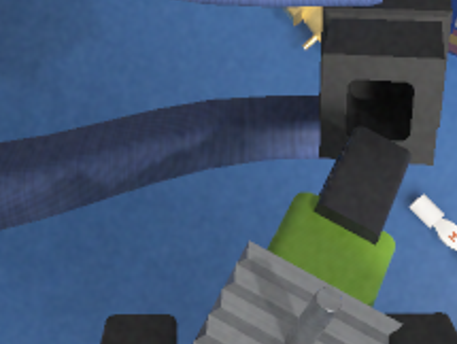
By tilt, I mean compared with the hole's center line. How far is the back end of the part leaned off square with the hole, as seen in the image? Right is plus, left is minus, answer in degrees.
-13°
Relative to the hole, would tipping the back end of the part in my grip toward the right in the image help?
Yes
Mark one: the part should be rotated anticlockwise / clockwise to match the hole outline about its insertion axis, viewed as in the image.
anticlockwise
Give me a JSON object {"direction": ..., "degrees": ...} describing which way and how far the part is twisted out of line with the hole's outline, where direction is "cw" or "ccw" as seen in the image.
{"direction": "cw", "degrees": 23}
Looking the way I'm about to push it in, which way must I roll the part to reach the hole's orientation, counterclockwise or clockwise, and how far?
Counterclockwise, 23°.
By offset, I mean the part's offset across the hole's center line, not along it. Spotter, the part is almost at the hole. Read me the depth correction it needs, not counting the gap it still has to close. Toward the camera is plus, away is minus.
+4.3 mm
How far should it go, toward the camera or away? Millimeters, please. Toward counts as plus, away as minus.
+4.3 mm
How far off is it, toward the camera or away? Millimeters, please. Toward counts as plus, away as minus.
-4.3 mm
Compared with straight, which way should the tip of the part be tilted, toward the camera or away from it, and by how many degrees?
Away from the camera, 12°
